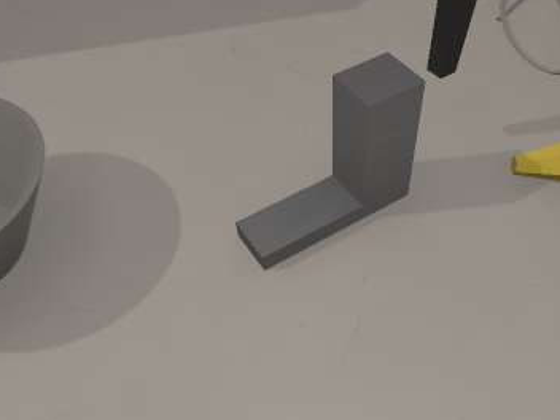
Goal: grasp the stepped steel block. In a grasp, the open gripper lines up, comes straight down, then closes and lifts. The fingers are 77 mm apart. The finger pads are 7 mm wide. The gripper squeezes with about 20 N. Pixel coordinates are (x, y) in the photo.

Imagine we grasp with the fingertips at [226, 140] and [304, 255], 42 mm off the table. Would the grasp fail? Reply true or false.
true
